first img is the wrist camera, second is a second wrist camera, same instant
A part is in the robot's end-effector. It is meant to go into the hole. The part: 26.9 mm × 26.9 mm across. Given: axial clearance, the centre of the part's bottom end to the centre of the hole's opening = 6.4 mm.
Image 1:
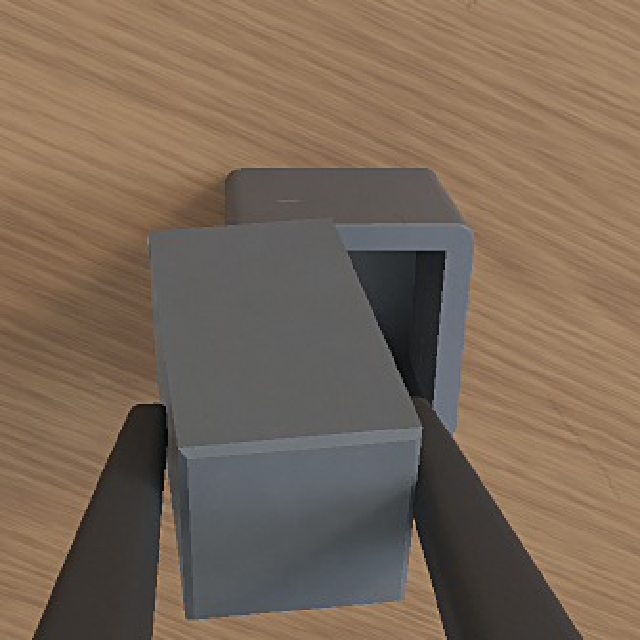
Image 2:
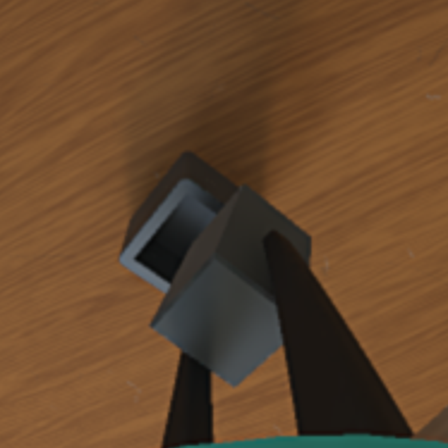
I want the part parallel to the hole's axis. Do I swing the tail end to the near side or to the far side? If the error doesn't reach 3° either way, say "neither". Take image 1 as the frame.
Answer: near side
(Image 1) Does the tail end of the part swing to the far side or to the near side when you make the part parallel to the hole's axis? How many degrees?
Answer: near side, 11°
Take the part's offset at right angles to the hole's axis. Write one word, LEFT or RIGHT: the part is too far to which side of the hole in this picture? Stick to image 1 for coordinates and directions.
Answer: LEFT
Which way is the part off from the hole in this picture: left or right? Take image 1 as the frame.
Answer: left
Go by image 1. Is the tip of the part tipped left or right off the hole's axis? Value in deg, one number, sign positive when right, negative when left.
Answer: -5
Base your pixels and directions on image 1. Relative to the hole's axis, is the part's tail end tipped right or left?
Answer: right
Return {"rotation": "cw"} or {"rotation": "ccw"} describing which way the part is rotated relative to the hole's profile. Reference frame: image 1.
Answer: {"rotation": "ccw"}
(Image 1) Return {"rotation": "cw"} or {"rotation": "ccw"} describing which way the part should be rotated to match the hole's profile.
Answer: {"rotation": "cw"}
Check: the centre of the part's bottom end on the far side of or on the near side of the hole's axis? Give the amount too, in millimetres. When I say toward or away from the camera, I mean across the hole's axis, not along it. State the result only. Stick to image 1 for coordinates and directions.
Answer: near side, 12 mm
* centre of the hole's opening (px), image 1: x=345, y=338
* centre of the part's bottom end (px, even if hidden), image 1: x=240, y=299
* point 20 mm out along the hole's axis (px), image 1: x=359, y=393
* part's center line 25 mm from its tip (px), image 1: x=264, y=395
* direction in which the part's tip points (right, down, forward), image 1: [-0.09, -0.56, 0.83]
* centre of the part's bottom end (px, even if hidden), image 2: x=251, y=239
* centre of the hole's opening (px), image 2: x=195, y=252
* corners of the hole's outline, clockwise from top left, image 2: x=187, y=193, x=258, y=245, x=202, y=306, x=132, y=259
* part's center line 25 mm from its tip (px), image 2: x=240, y=274
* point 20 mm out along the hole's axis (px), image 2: x=194, y=281
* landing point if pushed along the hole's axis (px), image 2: x=249, y=230
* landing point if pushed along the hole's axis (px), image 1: x=239, y=284
